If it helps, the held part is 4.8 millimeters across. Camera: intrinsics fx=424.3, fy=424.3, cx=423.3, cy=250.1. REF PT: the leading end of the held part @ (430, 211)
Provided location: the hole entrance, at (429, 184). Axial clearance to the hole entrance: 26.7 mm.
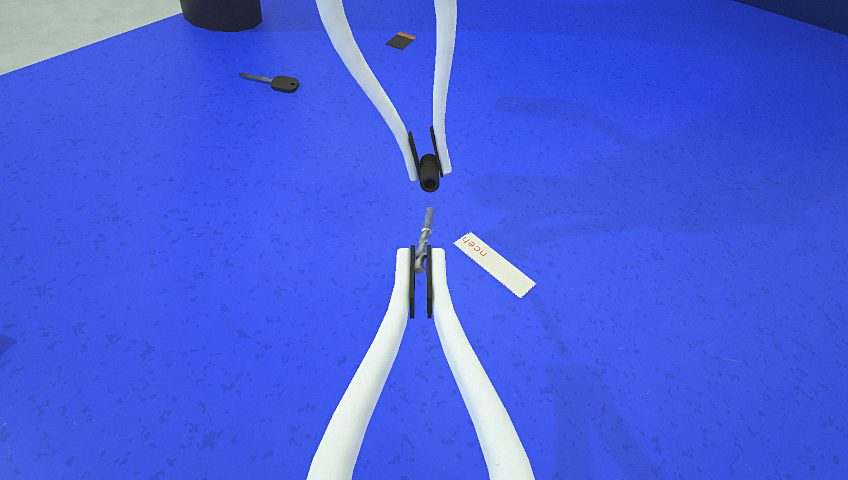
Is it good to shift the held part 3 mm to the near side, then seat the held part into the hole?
Not yet. That move goes the wrong way. Tilt the held part's back end 5° right and 17° to the far side, pivoting on its leading end. Move the held part 3 mm to the far side. Then push it straight in.

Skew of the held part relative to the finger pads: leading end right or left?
right

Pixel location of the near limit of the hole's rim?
(429, 179)

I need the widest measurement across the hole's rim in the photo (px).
11

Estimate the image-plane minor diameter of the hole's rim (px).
10

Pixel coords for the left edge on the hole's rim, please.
(424, 184)

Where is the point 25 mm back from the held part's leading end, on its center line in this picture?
(426, 231)

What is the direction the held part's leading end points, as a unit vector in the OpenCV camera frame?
[0.08, -0.43, 0.90]

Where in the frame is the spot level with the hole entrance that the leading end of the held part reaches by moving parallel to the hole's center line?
(429, 180)
